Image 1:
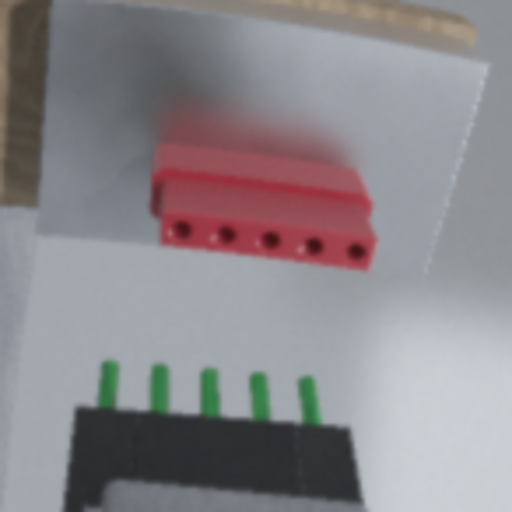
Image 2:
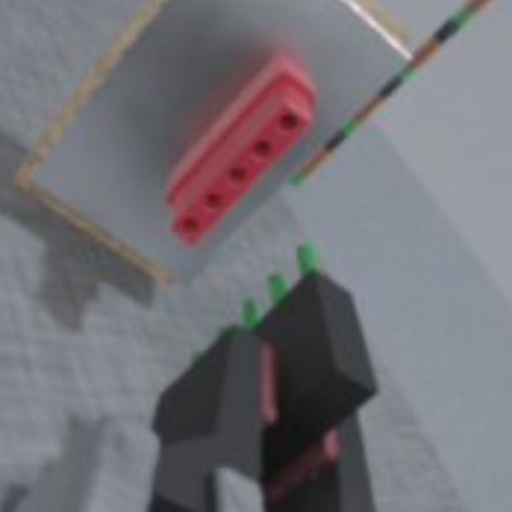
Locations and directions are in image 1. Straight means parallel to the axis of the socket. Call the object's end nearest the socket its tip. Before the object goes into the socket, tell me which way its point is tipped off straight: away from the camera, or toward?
Toward
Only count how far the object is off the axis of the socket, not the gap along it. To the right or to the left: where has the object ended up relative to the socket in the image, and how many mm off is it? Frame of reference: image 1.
To the left, 12.9 mm
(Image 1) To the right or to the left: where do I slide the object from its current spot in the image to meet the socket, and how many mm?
To the right, 12.9 mm
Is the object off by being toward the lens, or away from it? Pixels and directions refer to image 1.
Away from the lens, 8.6 mm.
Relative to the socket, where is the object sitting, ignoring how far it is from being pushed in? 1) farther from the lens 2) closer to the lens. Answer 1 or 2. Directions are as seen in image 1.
1
